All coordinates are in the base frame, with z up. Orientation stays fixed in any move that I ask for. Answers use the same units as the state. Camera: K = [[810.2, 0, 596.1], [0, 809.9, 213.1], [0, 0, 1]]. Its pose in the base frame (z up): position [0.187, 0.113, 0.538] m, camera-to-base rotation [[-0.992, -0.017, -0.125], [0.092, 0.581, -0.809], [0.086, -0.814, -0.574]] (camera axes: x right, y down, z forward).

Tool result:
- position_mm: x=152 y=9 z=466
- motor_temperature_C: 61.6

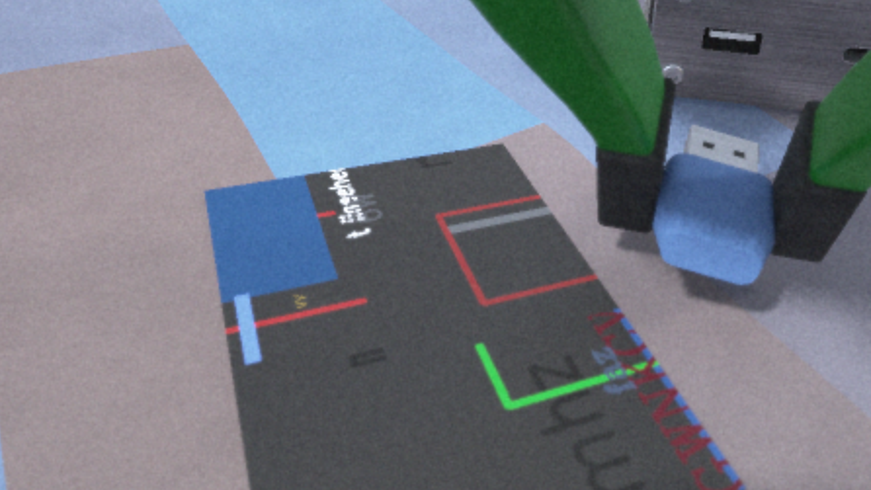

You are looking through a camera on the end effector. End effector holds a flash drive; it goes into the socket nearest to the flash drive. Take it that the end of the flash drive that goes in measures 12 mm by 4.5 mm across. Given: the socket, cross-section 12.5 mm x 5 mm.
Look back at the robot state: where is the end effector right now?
x=152 y=9 z=466
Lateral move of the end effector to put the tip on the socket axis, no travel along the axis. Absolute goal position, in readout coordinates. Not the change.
x=148 y=10 z=468
